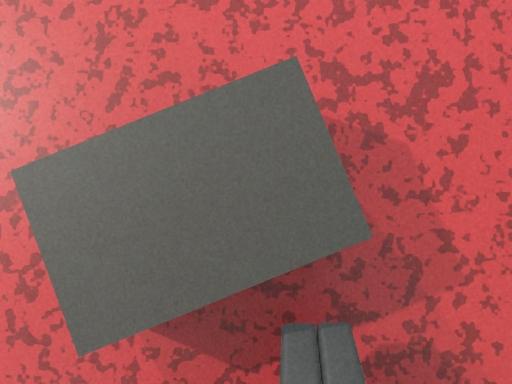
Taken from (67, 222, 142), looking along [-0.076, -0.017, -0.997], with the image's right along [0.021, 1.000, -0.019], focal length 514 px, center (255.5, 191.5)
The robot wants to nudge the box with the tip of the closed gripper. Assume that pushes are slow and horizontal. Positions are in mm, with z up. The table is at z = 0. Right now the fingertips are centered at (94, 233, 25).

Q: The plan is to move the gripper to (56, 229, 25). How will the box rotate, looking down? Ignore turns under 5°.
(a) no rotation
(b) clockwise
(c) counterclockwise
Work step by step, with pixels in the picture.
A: The push goes from (314, 354) to (291, 184).
In the picture, it goes mostly up.
The center of mass is at (201, 208).
The push's line passes right of the center of mass.
Pushing up, right of the center of mass, turns it counterclockwise.
Answer: c
